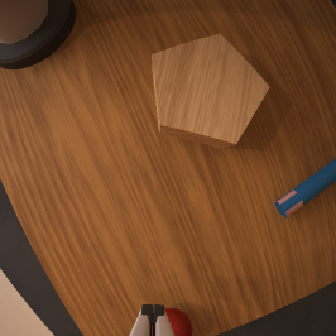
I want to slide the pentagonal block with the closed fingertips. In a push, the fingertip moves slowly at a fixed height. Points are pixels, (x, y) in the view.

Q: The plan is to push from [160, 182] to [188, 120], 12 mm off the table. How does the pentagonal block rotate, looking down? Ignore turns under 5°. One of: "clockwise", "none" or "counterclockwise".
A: none
